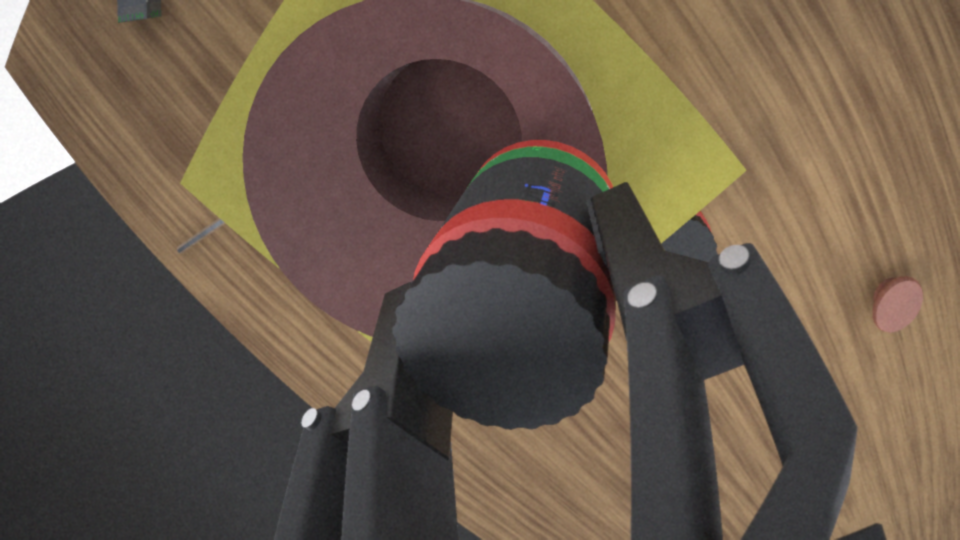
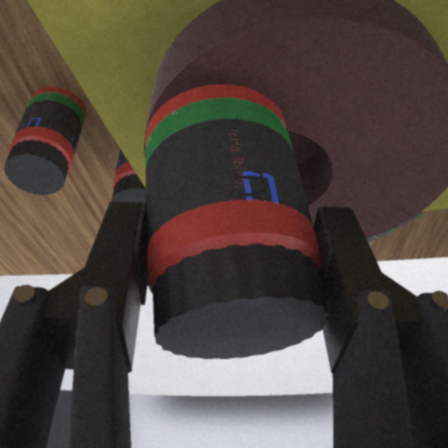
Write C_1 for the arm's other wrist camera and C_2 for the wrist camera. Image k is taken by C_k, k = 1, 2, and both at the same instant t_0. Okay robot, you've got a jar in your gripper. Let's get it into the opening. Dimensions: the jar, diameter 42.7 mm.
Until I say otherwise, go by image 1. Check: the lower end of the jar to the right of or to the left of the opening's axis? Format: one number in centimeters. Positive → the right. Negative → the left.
3.58

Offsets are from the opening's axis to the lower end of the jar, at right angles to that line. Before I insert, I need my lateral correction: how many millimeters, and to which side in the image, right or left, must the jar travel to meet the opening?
35.8 mm, left

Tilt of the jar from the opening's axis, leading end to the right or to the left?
Right

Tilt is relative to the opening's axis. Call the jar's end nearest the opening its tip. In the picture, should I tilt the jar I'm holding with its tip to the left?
Yes

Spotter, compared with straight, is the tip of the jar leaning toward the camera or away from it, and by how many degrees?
Toward the camera, 5°

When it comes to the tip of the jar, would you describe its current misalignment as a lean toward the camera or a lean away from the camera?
Toward

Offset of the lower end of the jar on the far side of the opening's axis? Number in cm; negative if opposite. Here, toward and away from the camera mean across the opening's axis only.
0.44

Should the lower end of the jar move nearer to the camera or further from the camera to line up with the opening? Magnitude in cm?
Nearer, 0.44 cm
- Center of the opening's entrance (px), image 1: (436, 143)
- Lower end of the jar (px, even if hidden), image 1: (543, 209)
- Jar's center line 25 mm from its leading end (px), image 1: (529, 252)
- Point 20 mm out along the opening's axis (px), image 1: (420, 162)
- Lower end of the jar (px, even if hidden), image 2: (215, 134)
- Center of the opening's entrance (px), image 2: (266, 177)
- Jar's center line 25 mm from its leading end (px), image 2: (224, 199)
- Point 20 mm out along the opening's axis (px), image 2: (268, 222)
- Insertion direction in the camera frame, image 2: [0.04, -0.85, 0.52]
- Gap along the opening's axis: 0.89 cm
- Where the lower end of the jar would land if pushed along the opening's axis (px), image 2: (216, 114)
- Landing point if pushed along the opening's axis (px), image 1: (544, 198)
